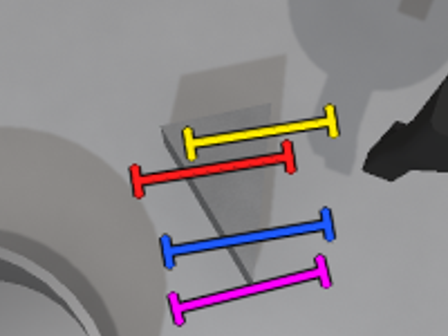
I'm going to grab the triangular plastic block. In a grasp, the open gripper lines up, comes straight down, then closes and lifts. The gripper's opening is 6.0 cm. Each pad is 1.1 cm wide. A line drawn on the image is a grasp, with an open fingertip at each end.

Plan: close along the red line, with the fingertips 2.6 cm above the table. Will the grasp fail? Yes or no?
No
